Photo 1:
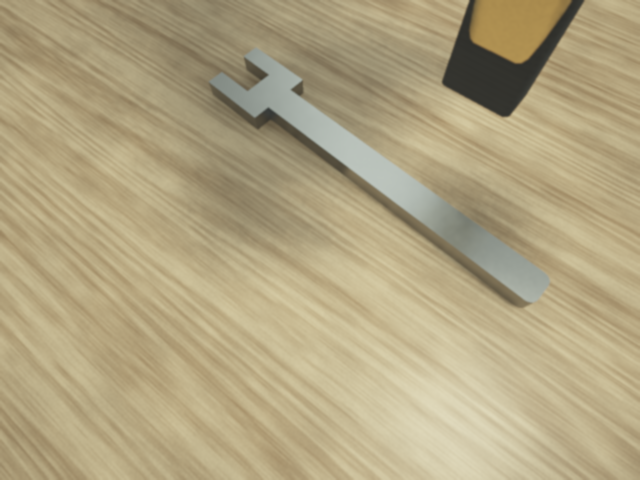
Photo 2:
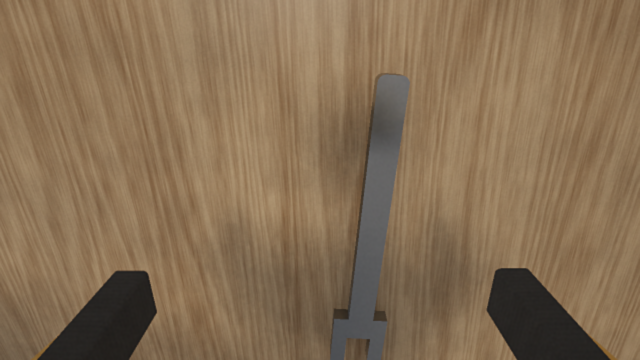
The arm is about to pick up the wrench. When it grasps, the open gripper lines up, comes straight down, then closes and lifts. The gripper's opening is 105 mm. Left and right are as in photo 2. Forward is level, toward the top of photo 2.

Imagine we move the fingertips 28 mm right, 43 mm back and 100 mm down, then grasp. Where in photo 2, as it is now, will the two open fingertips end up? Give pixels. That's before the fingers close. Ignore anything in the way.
[280, 239] and [448, 238]

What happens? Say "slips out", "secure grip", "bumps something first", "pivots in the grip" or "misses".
secure grip

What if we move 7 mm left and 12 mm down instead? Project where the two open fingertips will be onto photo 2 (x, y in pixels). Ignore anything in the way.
[148, 268] and [452, 266]

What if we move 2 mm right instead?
[161, 292] and [497, 290]
